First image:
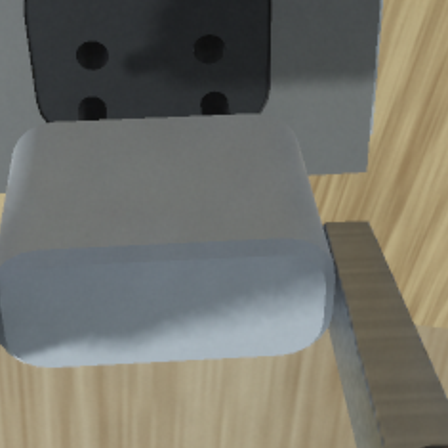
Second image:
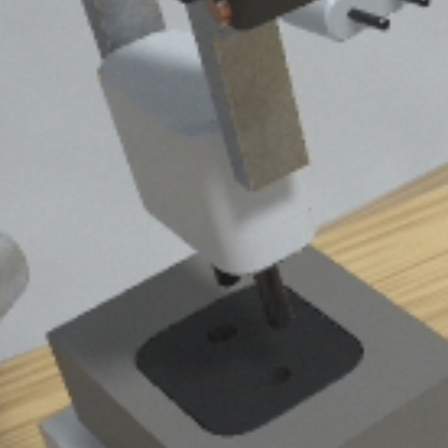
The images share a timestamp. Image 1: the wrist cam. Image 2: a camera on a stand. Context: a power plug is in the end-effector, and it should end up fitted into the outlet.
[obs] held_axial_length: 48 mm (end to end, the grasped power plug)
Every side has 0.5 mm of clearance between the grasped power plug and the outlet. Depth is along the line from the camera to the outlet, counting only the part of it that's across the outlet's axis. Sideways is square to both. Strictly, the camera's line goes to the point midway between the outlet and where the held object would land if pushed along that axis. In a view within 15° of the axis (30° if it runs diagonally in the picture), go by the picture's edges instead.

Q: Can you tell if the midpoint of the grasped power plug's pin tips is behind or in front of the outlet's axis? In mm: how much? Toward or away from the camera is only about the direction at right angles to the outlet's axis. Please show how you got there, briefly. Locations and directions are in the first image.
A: The first image: tip at (153, 104), outlet at (150, 52)
The second image: tip at (255, 301), outlet at (248, 354)
Let g be the gap along the axis, d the offset away from the first image's camera, and s the offset to the right in the first image
s ≈ 0.1 mm
In the first image it looks 8.1 mm out along the axis: 0.46 g + 0.89 d = 8.1
In the second image it looks 8.5 mm out along the axis: 0.81 g + 0.19 d + 0.55 s = 8.5
Solving: g = 9.4 mm, d = 4.2 mm
So: Behind, 4.2 mm
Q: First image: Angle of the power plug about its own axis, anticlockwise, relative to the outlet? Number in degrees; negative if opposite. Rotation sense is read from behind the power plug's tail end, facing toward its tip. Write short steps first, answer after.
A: Across its tip, its midline runs from (79, 107) to (227, 101)
Matched to the outlet, that would run from (79, 109) to (227, 100)
So it's rolled about 1° clockwise
So: -1
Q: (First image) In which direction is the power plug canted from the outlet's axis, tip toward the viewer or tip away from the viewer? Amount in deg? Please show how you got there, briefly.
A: Tip at (153, 104)
30 mm back along its center line: (159, 220)
If it were straight, that would be at (157, 222)
The difference has a component of 2.2 px toward the viewer
At about 6.14 px/mm, that's 2.2 / 6.14 = 0.4 mm
Its tail end leans asin(0.4 / 30) = 1° that way, so its tip points away from the viewer
So: Away, 1 degree
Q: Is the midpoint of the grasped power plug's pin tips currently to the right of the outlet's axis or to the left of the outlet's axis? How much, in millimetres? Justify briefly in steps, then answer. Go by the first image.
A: Tip at (153, 104), outlet at (150, 52)
Gap along the axis ≈ 9.5 mm
Pushed straight in, it lands at (152, 75)
Its miss has a component of 0.6 px to the right
Scale that way ≈ 6.12 px/mm
Offset = 0.6 / 6.12 = 0.1 mm
So: Right, 0.1 mm
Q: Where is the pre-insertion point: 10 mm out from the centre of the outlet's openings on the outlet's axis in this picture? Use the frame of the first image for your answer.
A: (152, 82)
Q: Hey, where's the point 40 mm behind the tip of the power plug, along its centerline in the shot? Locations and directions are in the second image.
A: (194, 113)
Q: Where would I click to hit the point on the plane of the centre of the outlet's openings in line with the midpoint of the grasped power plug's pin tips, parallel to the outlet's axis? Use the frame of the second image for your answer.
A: (268, 342)
